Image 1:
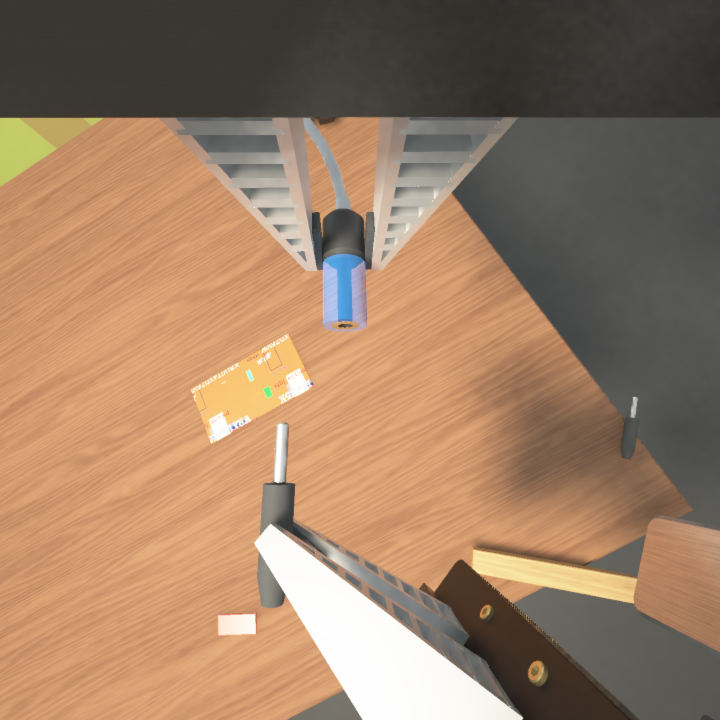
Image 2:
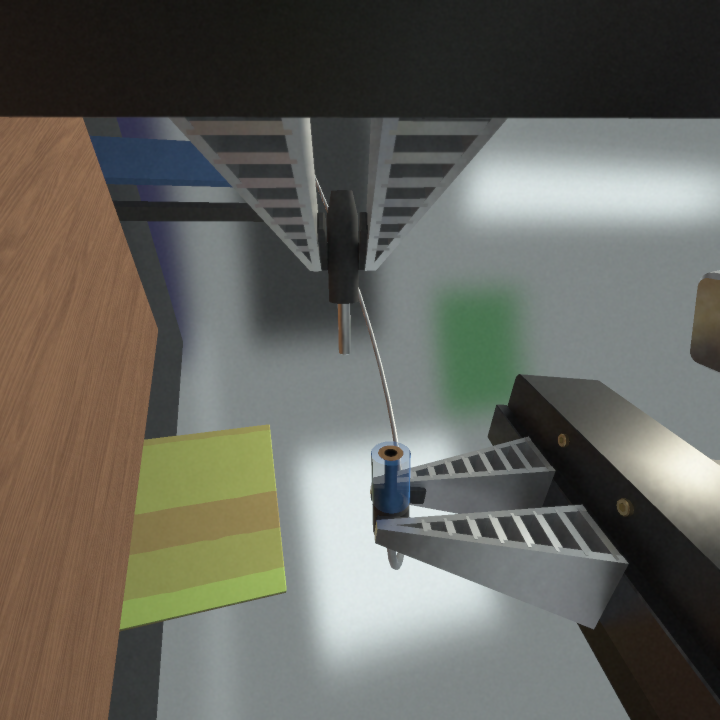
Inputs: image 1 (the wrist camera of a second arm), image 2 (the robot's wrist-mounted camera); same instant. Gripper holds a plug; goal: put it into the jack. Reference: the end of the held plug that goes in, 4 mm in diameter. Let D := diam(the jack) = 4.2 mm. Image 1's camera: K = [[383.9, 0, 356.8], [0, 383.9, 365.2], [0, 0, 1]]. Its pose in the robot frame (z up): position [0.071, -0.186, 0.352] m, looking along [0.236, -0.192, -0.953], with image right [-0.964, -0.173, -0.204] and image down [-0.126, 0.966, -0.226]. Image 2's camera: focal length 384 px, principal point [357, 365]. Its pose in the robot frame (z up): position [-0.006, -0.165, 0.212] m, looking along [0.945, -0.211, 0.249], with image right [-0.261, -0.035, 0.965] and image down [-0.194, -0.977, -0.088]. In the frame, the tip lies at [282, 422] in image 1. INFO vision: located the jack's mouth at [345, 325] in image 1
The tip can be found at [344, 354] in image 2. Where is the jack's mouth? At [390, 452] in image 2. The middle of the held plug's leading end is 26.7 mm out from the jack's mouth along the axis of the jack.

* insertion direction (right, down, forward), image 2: [0.03, 0.92, 0.40]
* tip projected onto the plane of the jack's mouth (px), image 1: [283, 338]
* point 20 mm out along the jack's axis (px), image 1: [346, 394]
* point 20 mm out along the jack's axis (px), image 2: [390, 397]
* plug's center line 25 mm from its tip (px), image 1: [277, 508]
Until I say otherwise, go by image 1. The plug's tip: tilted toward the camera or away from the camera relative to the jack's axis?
away
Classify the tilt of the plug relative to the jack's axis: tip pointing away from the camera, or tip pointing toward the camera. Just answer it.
away
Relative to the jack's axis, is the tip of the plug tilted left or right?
right
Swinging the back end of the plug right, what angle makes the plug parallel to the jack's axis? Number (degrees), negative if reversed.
3
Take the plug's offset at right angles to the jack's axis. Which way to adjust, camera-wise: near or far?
Near.
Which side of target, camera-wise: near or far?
Far.
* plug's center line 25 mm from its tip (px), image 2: [343, 278]
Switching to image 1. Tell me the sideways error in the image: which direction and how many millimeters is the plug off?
Left, 18.5 mm
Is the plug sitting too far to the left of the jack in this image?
Yes
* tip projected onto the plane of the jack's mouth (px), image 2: [348, 421]
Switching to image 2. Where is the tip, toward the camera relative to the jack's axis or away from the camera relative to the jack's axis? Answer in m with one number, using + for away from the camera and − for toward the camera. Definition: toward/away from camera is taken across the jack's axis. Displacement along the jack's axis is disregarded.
0.0191
